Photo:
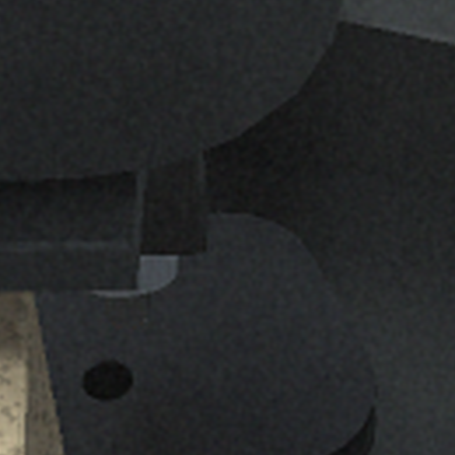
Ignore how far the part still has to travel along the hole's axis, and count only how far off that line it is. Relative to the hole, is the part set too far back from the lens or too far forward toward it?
Too far back from the lens, 2 mm.

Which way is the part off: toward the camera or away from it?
Away from the camera, 2 mm.

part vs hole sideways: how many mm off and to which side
3 mm, right

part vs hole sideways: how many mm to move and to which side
3 mm, left
